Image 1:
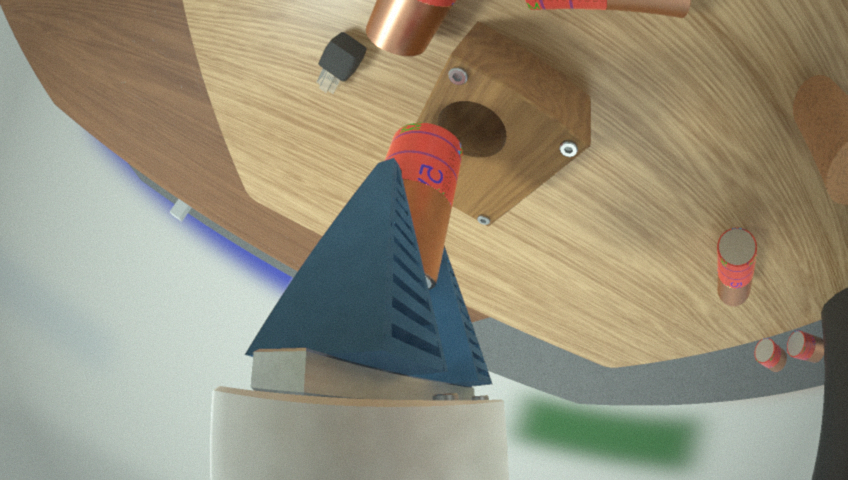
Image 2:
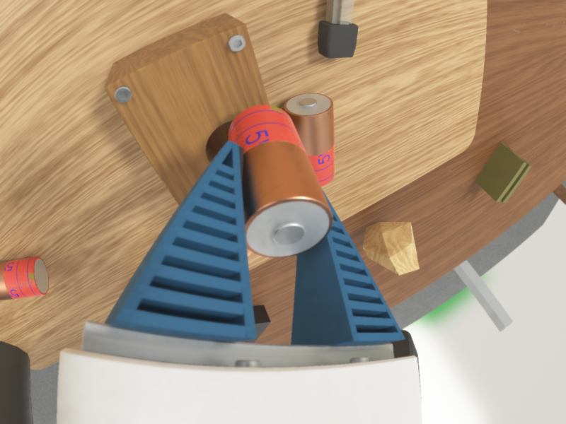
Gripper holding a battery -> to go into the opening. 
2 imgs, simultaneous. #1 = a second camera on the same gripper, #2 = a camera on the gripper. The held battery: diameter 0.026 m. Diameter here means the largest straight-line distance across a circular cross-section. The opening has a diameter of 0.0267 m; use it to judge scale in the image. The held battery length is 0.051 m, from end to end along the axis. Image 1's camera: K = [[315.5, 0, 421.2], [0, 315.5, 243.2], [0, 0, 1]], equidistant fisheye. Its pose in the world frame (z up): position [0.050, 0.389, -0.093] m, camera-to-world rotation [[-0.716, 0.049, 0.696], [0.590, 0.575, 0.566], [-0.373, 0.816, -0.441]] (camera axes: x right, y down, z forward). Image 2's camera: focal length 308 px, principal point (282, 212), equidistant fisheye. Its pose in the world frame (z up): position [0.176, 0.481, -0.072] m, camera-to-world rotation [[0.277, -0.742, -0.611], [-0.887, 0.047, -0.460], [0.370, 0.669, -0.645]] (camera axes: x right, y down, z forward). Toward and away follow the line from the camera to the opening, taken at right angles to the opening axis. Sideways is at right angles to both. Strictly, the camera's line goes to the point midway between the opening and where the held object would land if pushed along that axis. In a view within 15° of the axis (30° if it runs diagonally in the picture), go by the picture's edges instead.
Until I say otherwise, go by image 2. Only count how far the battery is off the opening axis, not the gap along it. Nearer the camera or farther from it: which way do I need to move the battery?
Farther from it.
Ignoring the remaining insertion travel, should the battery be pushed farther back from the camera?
Yes.
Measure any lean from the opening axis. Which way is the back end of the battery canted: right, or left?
It's canted left.
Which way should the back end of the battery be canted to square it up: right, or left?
It should be canted right.
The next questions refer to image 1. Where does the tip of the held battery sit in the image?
(427, 147)
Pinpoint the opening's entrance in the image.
(471, 130)
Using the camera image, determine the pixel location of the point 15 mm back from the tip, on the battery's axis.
(418, 179)
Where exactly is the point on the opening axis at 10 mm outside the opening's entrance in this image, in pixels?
(463, 147)
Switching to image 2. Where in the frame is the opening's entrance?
(235, 146)
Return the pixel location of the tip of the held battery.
(261, 133)
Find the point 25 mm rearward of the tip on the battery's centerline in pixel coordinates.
(272, 173)
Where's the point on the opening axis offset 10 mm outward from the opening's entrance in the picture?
(242, 159)
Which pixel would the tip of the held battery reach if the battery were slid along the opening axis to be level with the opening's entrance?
(253, 121)
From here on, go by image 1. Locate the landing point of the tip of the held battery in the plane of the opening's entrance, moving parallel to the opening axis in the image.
(437, 130)
